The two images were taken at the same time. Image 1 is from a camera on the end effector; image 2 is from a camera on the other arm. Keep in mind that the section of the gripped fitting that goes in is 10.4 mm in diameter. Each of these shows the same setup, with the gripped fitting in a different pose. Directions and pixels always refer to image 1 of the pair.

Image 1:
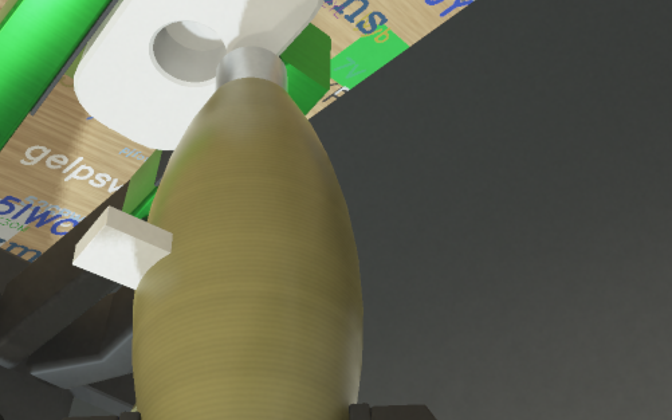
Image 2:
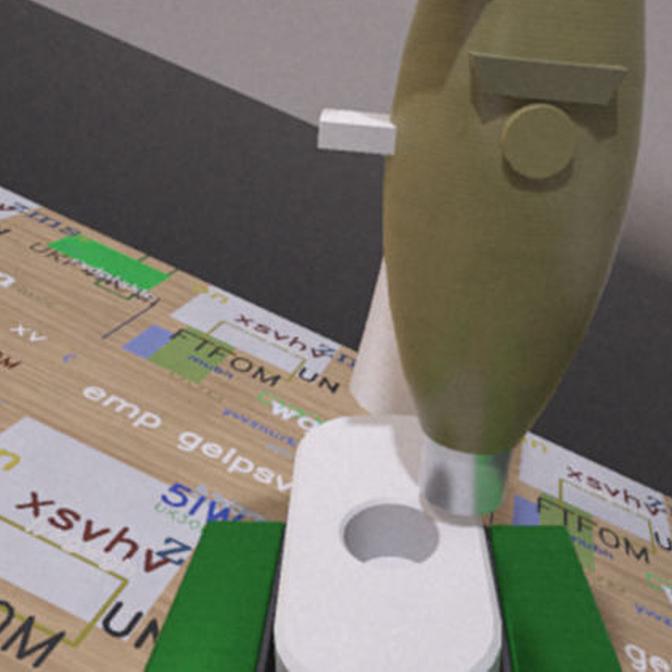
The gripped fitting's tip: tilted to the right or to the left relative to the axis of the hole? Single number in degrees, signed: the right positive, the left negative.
-6
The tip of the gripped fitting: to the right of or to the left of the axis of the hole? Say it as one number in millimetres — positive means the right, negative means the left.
9.5
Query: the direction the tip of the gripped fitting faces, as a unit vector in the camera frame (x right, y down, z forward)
[-0.02, -0.72, 0.69]

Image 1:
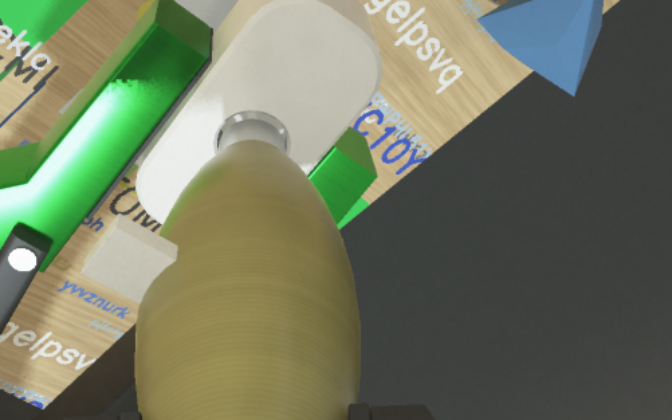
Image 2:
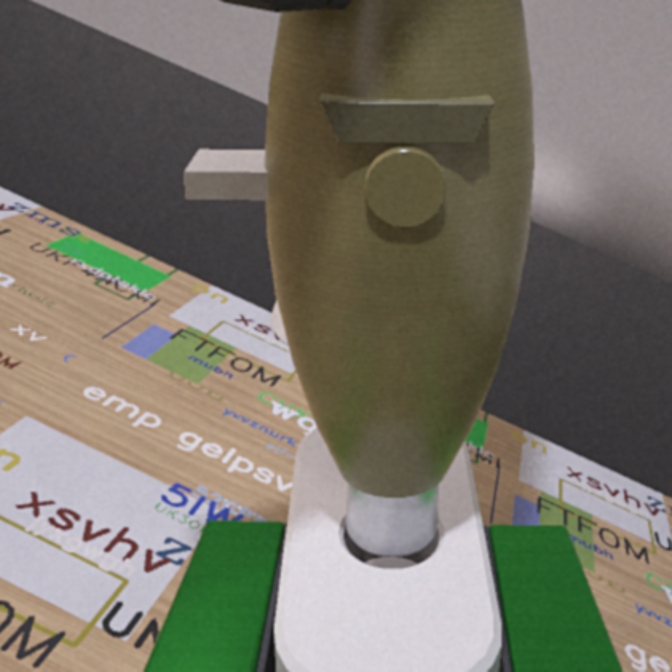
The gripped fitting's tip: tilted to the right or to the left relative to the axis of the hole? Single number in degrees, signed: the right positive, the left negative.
0
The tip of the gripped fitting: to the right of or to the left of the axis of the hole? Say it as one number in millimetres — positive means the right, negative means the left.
0.0
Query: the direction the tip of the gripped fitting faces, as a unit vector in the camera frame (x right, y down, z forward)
[-0.02, -0.55, 0.84]

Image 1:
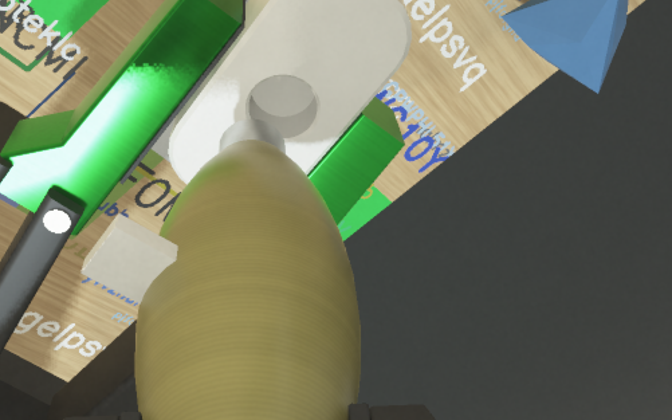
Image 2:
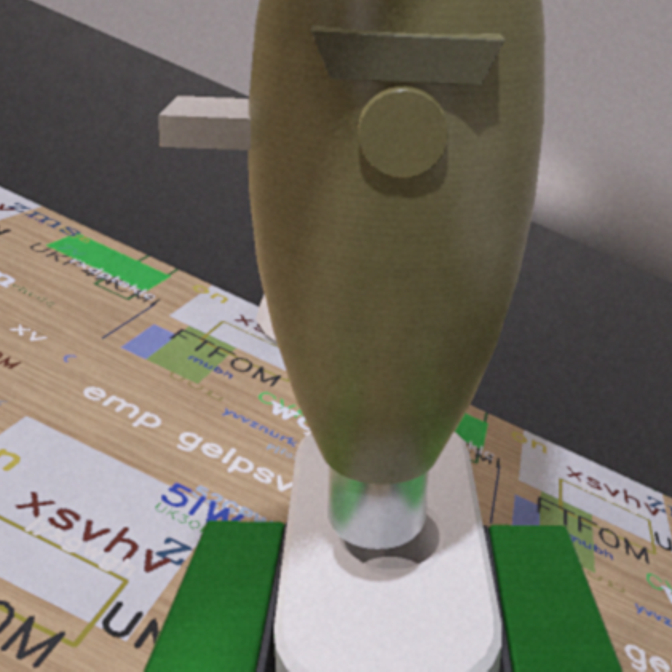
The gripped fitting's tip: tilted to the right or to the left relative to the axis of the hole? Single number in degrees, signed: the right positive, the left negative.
-2
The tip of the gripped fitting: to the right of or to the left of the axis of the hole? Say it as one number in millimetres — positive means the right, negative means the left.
-4.6
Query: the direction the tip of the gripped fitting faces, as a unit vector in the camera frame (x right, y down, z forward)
[-0.02, -0.55, 0.84]

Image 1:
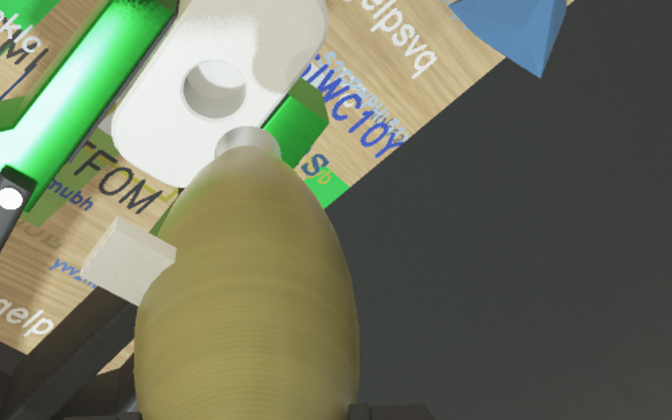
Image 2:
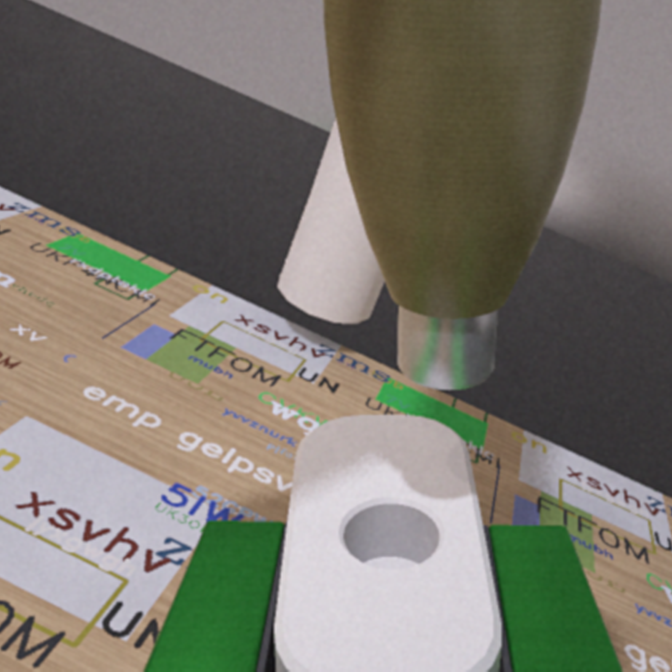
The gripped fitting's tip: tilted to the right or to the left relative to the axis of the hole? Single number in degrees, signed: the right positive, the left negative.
0
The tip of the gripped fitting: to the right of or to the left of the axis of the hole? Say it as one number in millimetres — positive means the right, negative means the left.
6.0
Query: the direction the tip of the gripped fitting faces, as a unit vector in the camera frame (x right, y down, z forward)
[-0.03, -0.53, 0.85]

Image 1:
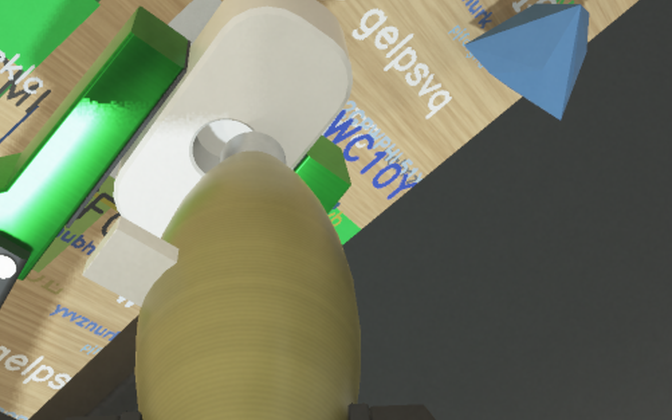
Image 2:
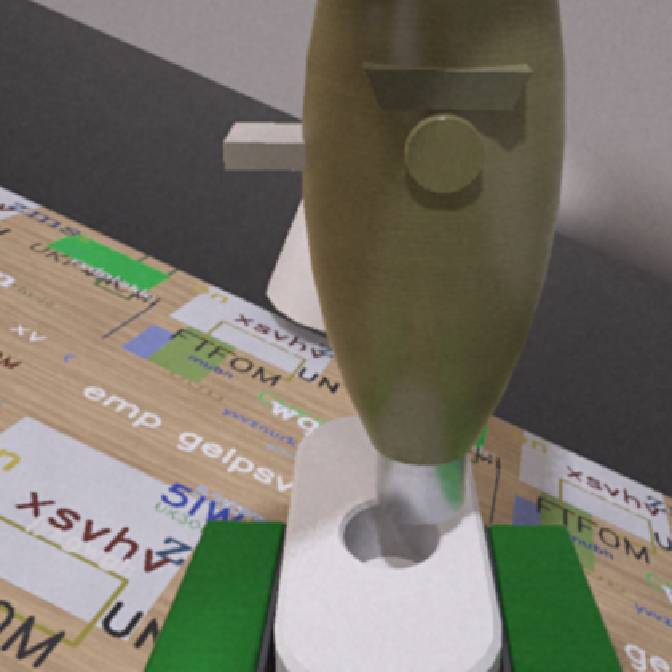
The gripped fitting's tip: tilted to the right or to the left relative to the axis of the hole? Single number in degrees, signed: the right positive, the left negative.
0
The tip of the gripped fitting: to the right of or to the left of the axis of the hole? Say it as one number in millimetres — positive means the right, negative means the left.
4.2
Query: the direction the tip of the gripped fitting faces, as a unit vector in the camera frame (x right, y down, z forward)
[-0.02, -0.51, 0.86]

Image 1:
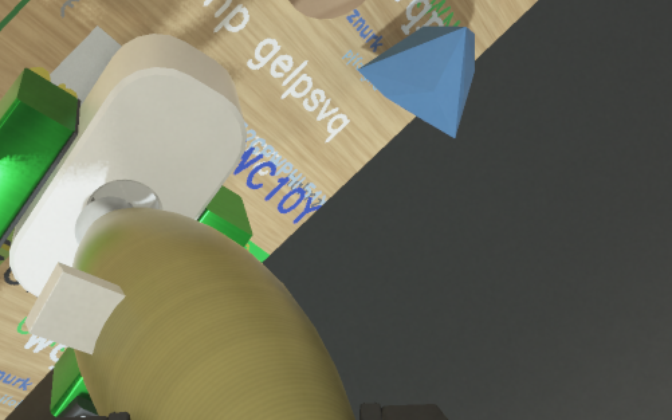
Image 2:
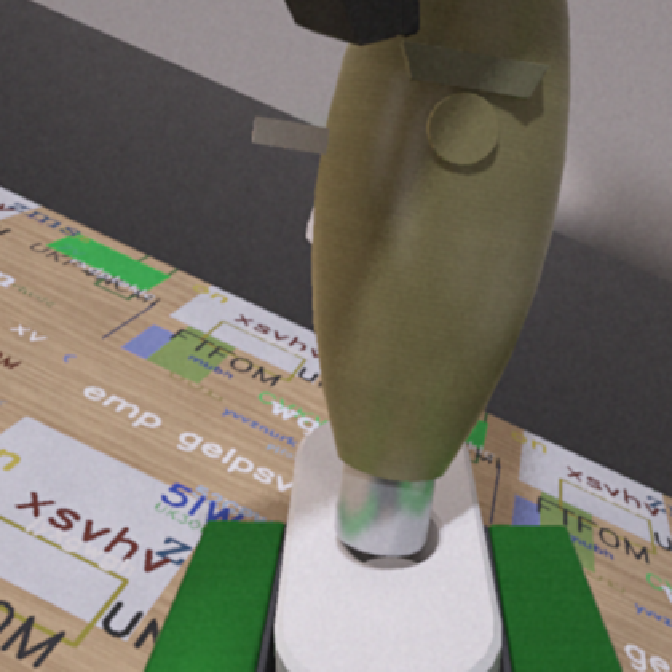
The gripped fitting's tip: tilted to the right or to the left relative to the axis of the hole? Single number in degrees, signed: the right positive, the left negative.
-16
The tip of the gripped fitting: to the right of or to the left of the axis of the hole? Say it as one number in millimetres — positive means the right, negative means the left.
-2.6
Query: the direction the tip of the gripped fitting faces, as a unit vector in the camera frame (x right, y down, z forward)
[-0.42, -0.33, 0.85]
